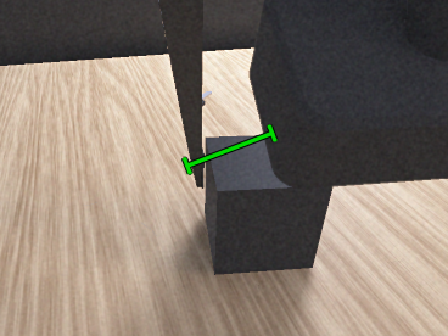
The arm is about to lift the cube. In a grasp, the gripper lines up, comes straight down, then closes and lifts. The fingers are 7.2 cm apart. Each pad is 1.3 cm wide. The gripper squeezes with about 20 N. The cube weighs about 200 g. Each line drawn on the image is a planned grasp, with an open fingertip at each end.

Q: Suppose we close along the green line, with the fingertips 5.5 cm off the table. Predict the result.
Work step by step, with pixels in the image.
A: Open fingertips: (187, 165) and (272, 133)
Way in: clear.
The fingers overlap it by 0.6 cm from their tips.
They meet a corner or a slope.
That's too steep for friction to hold.
Answer: It slips out as the fingers close.
